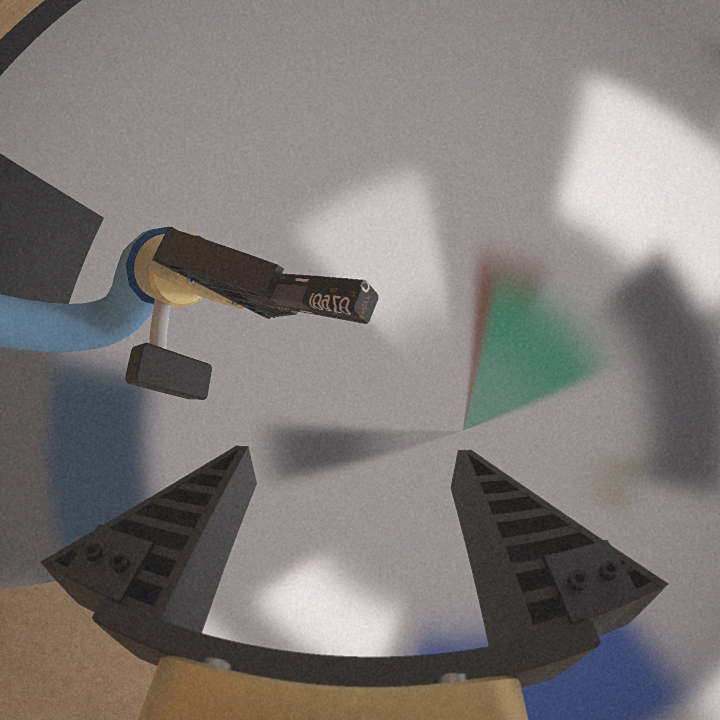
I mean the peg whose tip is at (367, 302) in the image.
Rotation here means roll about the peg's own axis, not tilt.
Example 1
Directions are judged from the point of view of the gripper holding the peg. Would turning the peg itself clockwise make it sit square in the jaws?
Yes
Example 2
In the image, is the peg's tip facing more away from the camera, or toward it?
Toward
